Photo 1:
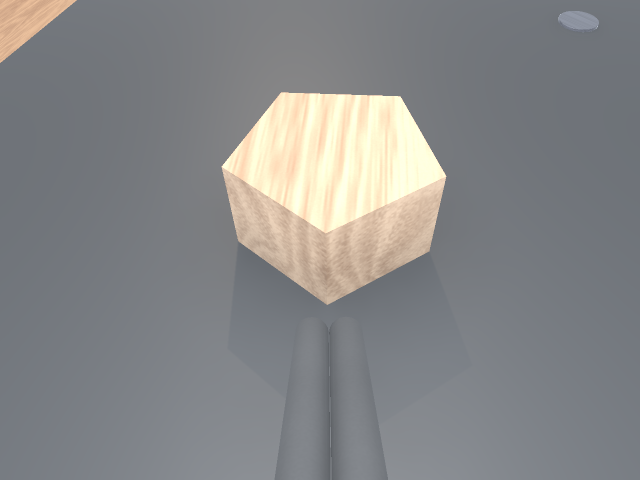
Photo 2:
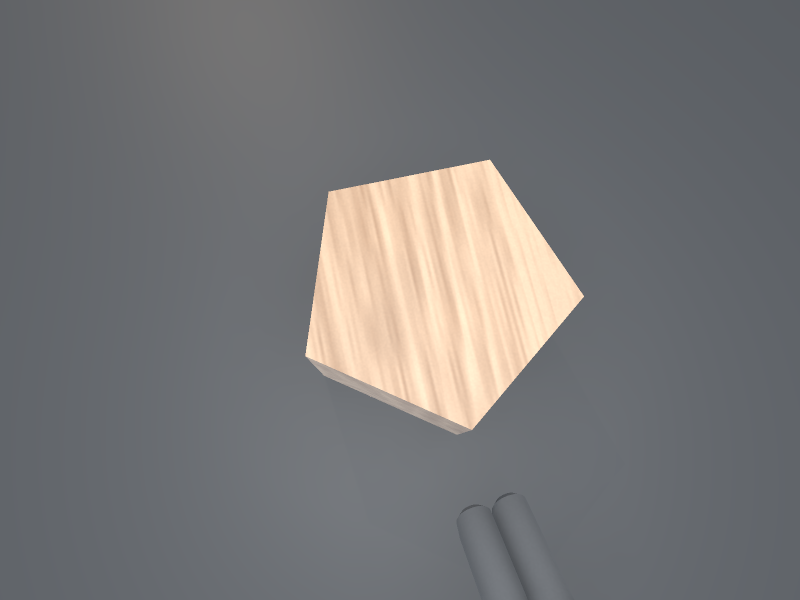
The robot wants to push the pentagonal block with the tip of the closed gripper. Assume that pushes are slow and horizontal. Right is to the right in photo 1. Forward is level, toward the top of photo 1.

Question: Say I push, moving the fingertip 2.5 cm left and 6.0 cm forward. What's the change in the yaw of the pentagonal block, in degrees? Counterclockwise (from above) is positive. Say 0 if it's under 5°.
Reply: -31

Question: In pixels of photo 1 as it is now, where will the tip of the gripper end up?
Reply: (266, 211)

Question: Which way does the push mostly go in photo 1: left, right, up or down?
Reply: up

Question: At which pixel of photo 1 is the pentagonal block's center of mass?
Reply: (334, 188)
